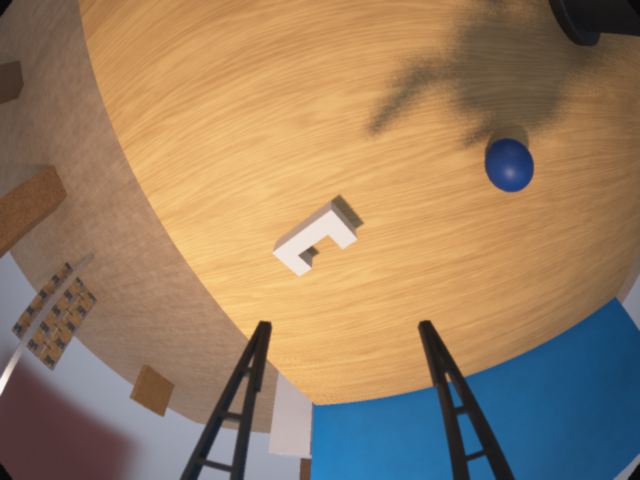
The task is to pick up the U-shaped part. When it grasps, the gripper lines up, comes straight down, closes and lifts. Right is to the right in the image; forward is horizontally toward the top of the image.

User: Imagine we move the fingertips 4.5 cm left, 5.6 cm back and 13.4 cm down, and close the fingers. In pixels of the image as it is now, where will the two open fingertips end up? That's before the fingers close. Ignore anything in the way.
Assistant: (259, 248) and (323, 249)

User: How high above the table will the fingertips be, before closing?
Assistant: 0.5 cm

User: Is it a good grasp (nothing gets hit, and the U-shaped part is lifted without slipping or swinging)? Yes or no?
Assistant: Yes

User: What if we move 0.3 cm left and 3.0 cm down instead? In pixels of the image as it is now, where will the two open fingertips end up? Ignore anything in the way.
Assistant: (275, 278) and (398, 279)

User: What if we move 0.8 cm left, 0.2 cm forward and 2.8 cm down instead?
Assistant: (265, 277) and (391, 279)
